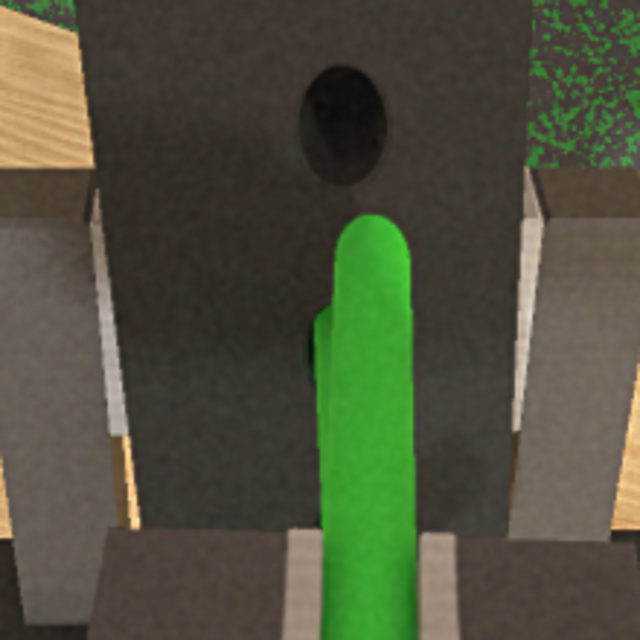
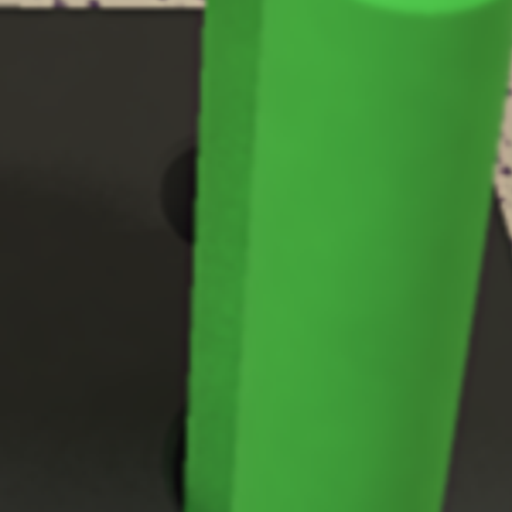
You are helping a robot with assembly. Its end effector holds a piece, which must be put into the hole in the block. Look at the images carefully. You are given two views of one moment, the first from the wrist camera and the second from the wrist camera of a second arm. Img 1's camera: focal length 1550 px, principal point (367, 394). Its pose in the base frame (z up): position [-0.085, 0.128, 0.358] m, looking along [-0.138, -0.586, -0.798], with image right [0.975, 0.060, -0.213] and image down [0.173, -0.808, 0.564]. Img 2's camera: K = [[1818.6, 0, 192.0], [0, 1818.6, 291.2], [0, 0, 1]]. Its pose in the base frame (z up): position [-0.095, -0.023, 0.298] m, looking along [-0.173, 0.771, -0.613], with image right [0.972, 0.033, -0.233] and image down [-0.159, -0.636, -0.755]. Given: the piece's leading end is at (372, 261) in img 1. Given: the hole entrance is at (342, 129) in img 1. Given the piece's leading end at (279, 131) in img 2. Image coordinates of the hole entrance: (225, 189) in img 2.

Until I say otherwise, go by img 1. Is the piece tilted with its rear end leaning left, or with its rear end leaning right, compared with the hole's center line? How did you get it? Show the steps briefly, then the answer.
Tip at (372, 261)
30 mm back along its center line: (370, 503)
If it were straight, that would be at (395, 470)
The difference has a component of 28.3 px left
At about 13.83 px/mm, that's 28.3 / 13.83 = 2.0 mm
Its rear end leans asin(2.0 / 30) = 4° that way, so its tip points right
Final answer: Left
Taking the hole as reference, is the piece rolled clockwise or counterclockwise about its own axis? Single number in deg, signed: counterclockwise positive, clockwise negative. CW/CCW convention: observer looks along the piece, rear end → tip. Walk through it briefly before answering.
Across its tip, its midline runs from (341, 262) to (404, 260)
Matched to the hole, that would run from (341, 261) to (404, 261)
So it's rolled about 2° counterclockwise
Final answer: 2
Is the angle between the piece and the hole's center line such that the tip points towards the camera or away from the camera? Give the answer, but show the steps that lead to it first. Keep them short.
If it were straight, the piece would be seen about 30° from end-on
It's seen about 36° from end-on
Its rear end leans 36 - 30 = 6° away from the camera, so its tip points towards the camera
Final answer: Towards
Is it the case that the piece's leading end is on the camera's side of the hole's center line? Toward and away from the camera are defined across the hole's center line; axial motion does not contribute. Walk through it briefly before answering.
Img 1: tip at (372, 261), hole at (342, 129)
Img 2: tip at (279, 131), hole at (225, 189)
Let g be the gap along the axis, d the offset away from img 1's camera, and s the offset to the right in img 1
s ≈ 1.5 mm
In img 1 it looks 11.5 mm out along the axis: 0.43 g + 0.9 d - 0.01 s = 11.5
In img 2 it looks 3.2 mm out along the axis: 0.82 g - 0.57 d + 0.09 s = 3.2
Solving: g = 9.5 mm, d = 8.3 mm
Final answer: No
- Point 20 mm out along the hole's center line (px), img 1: (352, 239)
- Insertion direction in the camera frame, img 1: [-0.05, -0.57, 0.82]
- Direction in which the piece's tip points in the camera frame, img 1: [0.01, -0.65, 0.76]
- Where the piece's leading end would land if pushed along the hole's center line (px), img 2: (269, 271)
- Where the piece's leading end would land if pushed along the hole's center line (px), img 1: (367, 209)
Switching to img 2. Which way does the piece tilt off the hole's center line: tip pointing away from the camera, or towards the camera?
Away
